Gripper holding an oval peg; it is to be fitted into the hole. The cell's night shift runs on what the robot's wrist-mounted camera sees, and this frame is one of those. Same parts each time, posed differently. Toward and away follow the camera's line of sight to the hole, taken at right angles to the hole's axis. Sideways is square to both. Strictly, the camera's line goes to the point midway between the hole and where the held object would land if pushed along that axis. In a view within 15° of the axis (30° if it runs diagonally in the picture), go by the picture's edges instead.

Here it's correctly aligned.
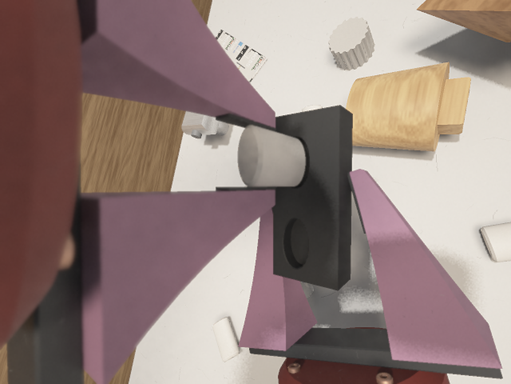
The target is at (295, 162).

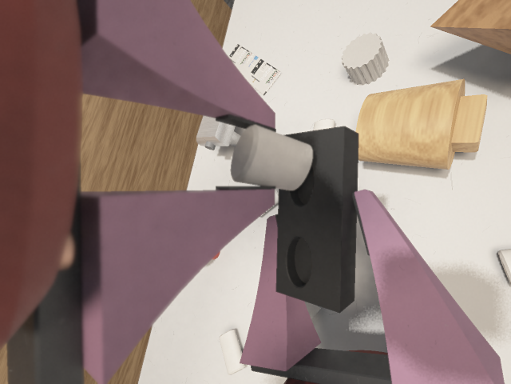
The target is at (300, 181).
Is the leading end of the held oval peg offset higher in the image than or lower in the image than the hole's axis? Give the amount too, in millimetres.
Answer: 5.4 mm higher
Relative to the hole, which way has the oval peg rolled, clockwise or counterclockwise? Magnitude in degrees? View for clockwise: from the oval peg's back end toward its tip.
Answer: 25.2 degrees clockwise
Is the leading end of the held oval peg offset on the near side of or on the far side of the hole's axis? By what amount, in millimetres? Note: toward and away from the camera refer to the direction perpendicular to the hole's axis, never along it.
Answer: 1.0 mm to the near side
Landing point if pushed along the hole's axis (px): (304, 168)

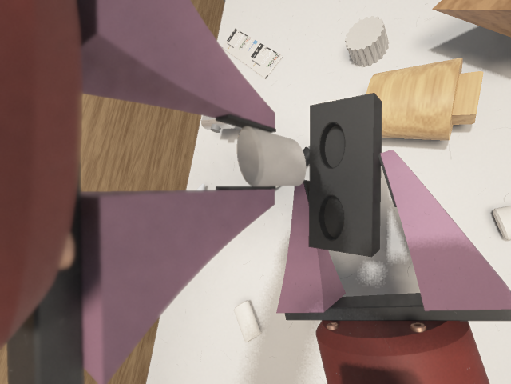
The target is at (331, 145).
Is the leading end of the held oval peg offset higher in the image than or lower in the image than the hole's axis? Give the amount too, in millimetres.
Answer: 11.0 mm lower
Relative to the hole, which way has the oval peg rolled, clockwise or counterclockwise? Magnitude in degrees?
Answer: 13.4 degrees counterclockwise
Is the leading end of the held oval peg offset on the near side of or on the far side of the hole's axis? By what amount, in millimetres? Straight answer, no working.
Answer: 4.3 mm to the far side
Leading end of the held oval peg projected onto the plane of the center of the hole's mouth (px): (317, 165)

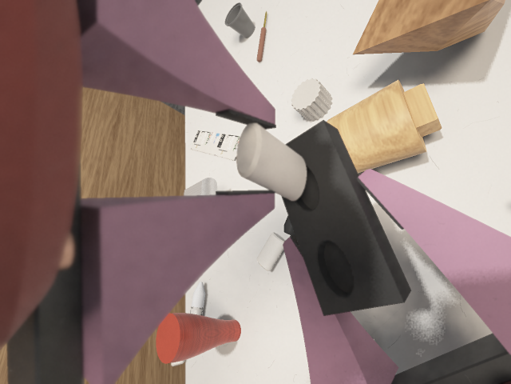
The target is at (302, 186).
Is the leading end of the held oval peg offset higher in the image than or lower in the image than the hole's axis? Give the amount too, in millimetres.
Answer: 2.9 mm higher
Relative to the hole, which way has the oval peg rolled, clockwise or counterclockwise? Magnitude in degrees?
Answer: 17.7 degrees clockwise
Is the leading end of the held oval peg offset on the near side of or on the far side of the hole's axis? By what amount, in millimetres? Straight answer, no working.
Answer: 2.5 mm to the far side
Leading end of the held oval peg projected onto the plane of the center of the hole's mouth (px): (298, 178)

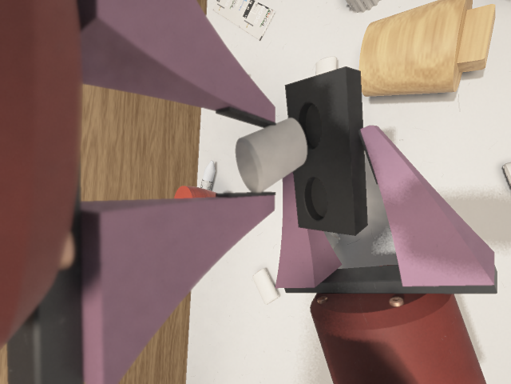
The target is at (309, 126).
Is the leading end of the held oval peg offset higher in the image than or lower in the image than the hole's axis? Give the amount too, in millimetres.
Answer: 6.0 mm lower
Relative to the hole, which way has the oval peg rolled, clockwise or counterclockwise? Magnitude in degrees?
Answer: 0.0 degrees
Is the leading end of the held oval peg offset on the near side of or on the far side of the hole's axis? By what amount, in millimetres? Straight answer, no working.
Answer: 3.0 mm to the near side
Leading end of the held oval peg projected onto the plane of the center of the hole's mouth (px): (315, 139)

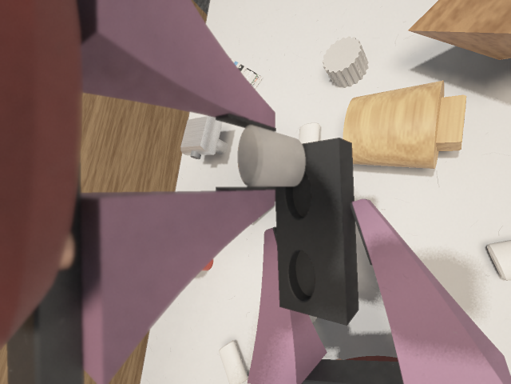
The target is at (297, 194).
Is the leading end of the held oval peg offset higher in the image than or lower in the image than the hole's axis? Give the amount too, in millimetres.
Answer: 13.4 mm higher
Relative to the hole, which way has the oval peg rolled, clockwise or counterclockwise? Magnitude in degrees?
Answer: 3.1 degrees clockwise
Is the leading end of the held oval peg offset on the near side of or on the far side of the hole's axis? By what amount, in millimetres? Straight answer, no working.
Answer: 1.8 mm to the far side
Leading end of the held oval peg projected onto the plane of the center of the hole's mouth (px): (295, 162)

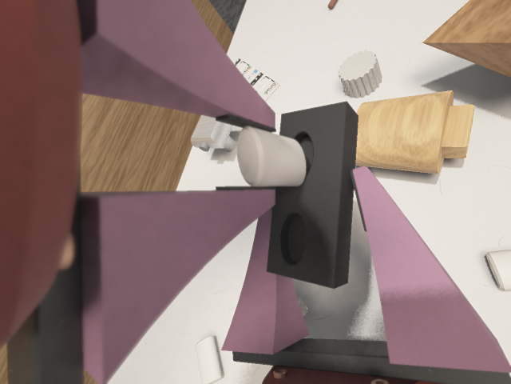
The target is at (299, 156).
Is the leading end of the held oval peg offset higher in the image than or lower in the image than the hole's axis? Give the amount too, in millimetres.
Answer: 3.1 mm lower
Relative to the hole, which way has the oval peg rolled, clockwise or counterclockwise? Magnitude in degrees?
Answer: 12.3 degrees counterclockwise
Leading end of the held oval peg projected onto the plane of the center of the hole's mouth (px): (296, 163)

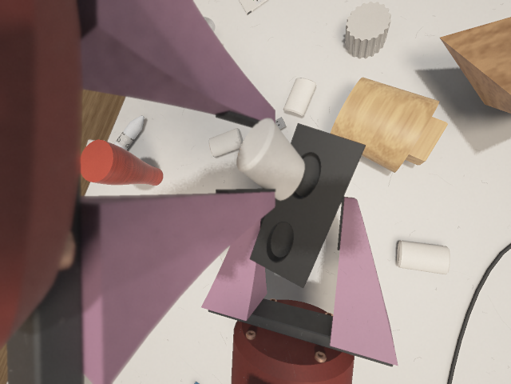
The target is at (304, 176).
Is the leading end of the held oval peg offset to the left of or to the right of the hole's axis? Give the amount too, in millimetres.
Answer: 4.1 mm left
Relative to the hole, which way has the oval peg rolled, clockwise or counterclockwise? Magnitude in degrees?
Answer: 0.4 degrees counterclockwise
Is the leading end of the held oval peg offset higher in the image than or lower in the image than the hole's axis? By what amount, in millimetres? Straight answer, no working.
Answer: 1.0 mm lower
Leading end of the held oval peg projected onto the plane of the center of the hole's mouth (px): (295, 178)
